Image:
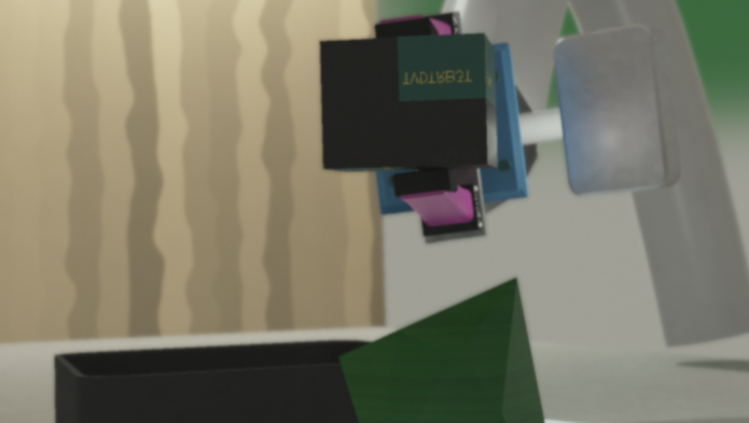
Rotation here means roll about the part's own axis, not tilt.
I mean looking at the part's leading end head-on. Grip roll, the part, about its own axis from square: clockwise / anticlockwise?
Clockwise
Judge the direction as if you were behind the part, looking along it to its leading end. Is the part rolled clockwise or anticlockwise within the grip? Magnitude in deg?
Anticlockwise, 6°
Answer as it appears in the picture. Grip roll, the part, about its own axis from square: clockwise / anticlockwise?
Clockwise
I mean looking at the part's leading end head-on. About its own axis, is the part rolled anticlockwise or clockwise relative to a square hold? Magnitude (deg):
Clockwise, 6°
